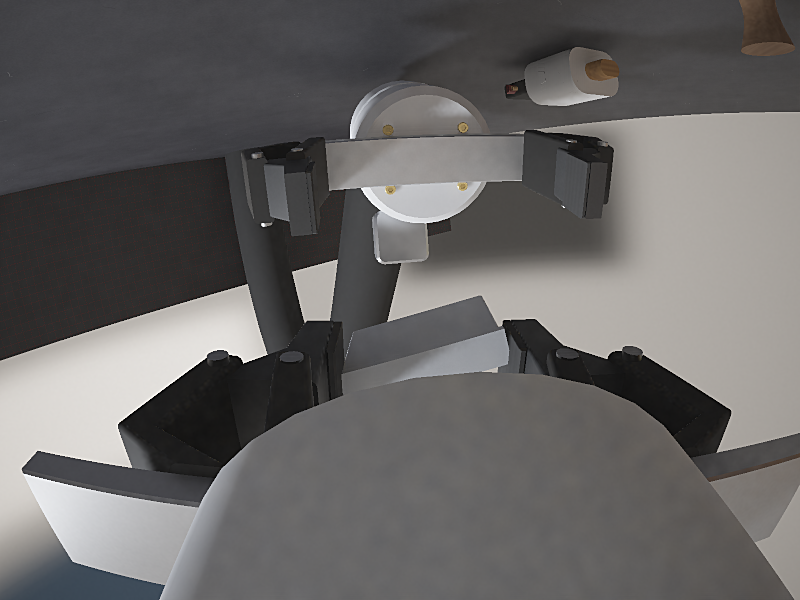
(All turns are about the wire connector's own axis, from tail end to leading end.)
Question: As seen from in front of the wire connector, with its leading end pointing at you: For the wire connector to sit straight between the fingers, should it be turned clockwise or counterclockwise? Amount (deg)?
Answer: Counterclockwise, 17°

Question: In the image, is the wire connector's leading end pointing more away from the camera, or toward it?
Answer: Away
